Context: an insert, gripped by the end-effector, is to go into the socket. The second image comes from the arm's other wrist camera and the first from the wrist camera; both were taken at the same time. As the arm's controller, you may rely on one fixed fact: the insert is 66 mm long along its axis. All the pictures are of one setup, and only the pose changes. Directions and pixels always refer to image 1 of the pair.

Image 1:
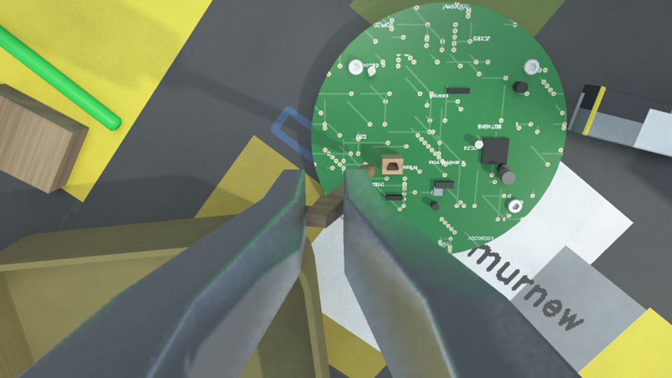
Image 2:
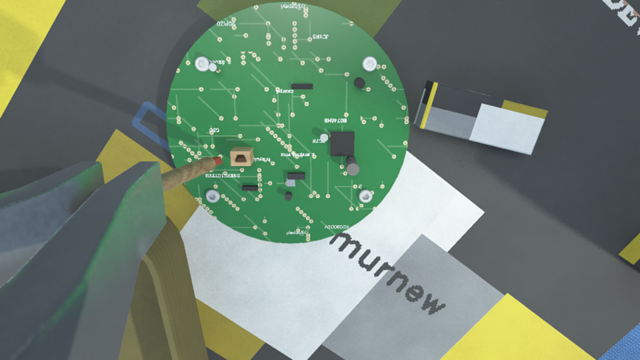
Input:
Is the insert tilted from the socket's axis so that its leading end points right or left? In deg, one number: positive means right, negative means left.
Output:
16
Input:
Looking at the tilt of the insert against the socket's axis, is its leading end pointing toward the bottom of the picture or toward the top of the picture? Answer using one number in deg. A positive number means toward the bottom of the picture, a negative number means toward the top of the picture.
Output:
1
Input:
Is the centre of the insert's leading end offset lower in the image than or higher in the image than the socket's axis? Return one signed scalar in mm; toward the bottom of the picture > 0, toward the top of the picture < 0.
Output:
0.0
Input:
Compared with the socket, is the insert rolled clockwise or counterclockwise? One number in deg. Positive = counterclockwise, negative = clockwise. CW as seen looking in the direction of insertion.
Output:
0
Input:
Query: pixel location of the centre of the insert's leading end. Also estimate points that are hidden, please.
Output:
(369, 167)
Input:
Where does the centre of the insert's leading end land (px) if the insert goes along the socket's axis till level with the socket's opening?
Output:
(369, 166)

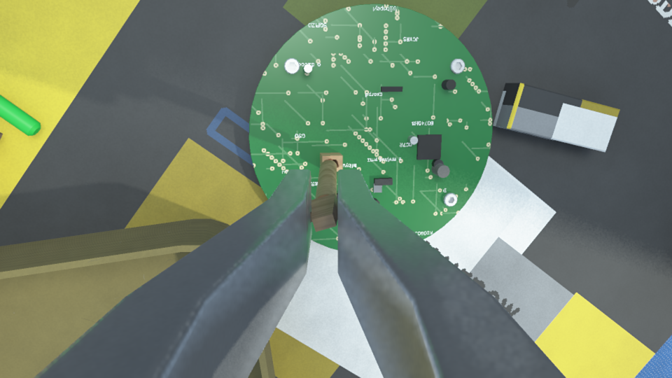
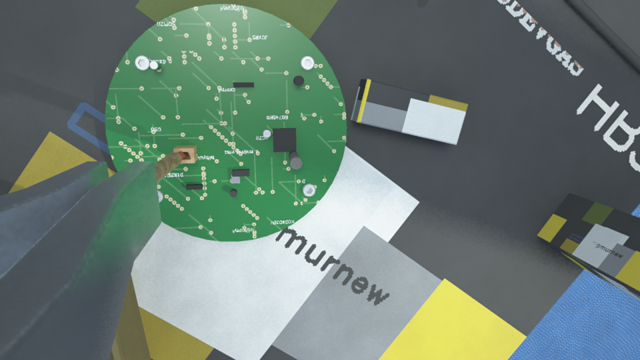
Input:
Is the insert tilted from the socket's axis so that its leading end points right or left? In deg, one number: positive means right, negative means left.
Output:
9
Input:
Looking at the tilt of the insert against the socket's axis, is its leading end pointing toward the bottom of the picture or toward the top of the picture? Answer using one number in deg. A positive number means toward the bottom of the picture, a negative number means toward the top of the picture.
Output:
-4
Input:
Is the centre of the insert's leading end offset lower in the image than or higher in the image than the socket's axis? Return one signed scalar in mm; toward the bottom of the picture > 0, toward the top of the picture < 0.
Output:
-0.7
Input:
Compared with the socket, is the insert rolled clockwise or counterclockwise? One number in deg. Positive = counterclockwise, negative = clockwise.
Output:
17
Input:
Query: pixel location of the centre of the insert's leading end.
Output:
(328, 162)
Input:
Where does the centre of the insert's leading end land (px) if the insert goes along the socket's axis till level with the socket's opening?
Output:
(328, 162)
